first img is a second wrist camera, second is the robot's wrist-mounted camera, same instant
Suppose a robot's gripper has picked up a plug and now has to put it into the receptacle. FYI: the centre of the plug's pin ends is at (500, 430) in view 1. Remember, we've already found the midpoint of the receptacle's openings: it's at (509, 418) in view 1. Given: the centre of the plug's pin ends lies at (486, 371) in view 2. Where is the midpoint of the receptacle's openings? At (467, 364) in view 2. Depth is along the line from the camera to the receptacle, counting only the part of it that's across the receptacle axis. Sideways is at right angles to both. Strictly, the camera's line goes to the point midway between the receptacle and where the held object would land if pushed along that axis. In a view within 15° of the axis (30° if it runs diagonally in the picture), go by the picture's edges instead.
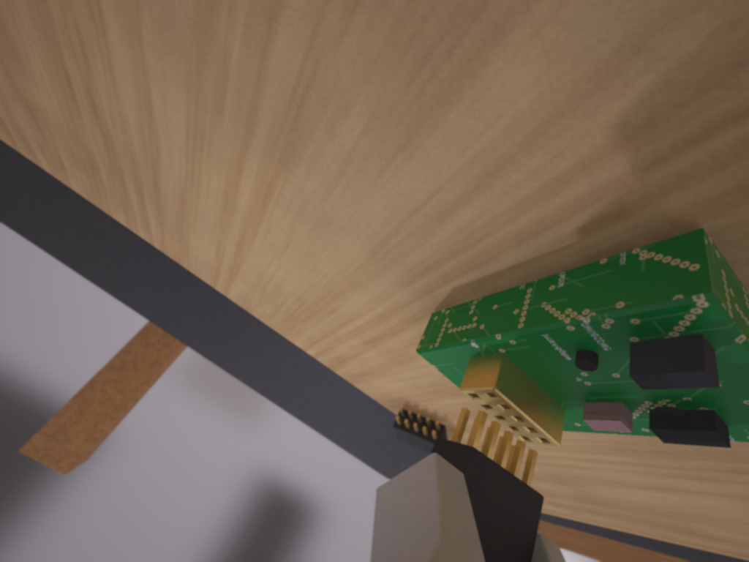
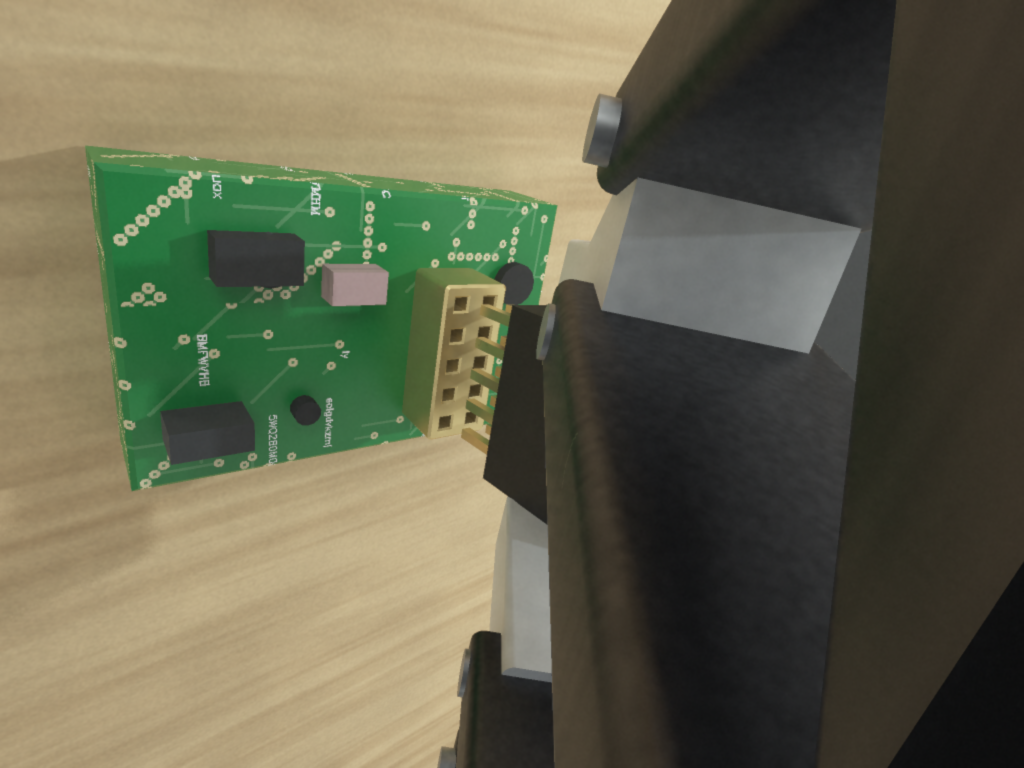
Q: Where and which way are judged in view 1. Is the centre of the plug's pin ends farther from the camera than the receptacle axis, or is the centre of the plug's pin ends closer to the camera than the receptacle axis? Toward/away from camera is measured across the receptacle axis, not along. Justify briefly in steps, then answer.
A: View 1: leading end at (500, 430), receptacle at (509, 418)
View 2: leading end at (486, 371), receptacle at (467, 364)
Let g be the gap along the axis, d the offset away from view 1's camera, and s the offset to the right in view 1
s ≈ -1.4 mm
In view 1 it looks 3.3 mm out along the axis: 0.93 g + 0.38 d = 3.3
In view 2 it looks -1.0 mm across the axis (down is positive): -0.99 d - 0.11 s = -1.0
Solving: g = 3.1 mm, d = 1.2 mm
Final answer: Farther
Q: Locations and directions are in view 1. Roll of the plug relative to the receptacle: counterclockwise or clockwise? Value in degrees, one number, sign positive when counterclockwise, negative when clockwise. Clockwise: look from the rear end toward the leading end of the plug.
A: -3
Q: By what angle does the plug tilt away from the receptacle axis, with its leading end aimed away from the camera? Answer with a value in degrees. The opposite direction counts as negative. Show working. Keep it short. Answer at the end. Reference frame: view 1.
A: If it were straight, the plug would be seen about 70° from end-on
It's seen about 76° from end-on
Its rear end leans 76 - 70 = 6° farther from the camera, so its leading end points closer to the camera
Final answer: -6
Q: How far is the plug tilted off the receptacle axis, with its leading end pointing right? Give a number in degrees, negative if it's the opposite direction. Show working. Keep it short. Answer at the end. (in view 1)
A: Leading end at (500, 430)
20 mm back along its center line: (476, 519)
If it were straight, that would be at (479, 519)
The difference has a component of 3.2 px left
At about 5.19 px/mm, that's 3.2 / 5.19 = 0.6 mm
Its rear end leans asin(0.6 / 20) = 2° that way, so its leading end points right
Final answer: +2
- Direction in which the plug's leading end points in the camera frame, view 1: [0.43, -0.78, 0.46]
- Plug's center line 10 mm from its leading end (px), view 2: (529, 394)
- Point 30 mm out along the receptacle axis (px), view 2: (594, 459)
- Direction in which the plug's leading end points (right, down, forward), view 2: [-0.66, -0.35, 0.66]
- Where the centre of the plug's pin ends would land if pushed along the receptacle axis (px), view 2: (476, 364)
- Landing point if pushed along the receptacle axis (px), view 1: (503, 418)
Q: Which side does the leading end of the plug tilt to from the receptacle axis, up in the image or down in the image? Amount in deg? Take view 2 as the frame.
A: 6 degrees down
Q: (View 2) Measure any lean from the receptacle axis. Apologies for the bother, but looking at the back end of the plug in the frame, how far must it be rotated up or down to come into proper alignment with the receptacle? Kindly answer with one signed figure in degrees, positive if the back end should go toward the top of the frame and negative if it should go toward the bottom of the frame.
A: -6°
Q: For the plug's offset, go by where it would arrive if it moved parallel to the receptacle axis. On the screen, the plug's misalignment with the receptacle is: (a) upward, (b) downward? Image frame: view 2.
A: (a) upward
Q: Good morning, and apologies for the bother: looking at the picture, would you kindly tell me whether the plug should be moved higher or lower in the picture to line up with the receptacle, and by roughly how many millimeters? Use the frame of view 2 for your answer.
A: Lower, by 1.0 mm
